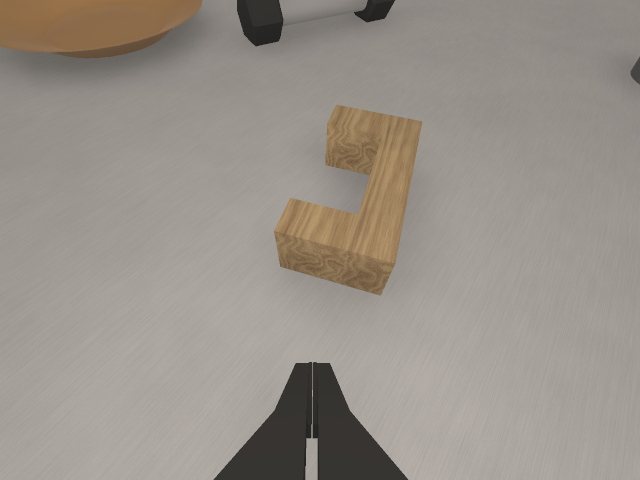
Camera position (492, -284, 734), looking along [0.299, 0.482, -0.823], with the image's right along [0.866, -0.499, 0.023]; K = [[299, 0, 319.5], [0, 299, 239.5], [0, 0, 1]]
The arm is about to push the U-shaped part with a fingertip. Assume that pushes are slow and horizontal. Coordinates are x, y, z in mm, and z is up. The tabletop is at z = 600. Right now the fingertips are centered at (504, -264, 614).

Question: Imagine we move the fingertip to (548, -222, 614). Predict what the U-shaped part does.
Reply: It slides along with almost no turn.

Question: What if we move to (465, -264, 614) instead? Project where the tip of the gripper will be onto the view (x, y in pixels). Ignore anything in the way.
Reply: (211, 429)

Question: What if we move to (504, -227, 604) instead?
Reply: (274, 299)

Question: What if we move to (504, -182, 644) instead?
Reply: (219, 174)

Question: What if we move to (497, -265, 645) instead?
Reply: (294, 363)
